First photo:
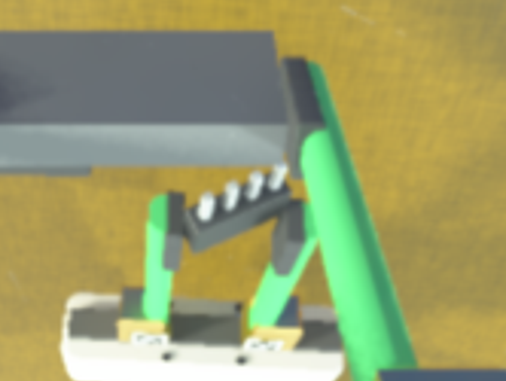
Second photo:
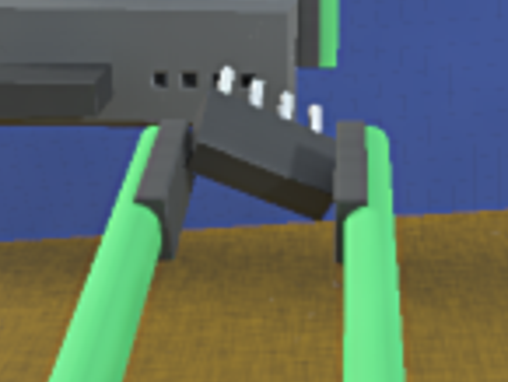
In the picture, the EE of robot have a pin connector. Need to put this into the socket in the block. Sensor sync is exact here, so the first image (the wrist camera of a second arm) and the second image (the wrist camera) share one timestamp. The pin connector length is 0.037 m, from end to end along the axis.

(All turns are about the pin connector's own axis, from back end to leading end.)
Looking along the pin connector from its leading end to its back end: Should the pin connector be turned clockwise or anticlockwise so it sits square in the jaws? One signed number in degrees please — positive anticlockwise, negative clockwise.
-27

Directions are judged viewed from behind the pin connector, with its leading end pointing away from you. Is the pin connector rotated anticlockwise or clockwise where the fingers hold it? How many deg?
27 degrees clockwise

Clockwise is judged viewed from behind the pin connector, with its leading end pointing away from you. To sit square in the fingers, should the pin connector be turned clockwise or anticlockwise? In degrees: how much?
27 degrees anticlockwise

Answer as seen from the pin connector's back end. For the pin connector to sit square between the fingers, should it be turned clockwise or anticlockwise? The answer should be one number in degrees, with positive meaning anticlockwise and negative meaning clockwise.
27
